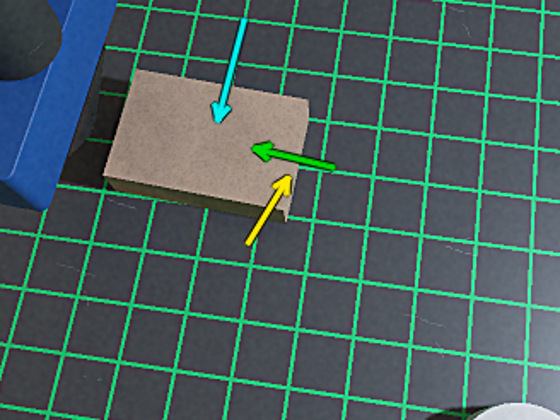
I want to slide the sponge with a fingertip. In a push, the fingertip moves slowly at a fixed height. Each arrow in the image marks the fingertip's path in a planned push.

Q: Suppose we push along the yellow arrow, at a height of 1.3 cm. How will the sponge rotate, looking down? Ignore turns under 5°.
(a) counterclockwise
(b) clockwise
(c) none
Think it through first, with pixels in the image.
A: The push goes from [248, 242] to [287, 178].
In the image, it goes mostly up.
The center of mass is at [210, 146].
The push's line passes right of the center of mass.
Pushing up, right of the center of mass, turns it counterclockwise.
Answer: a
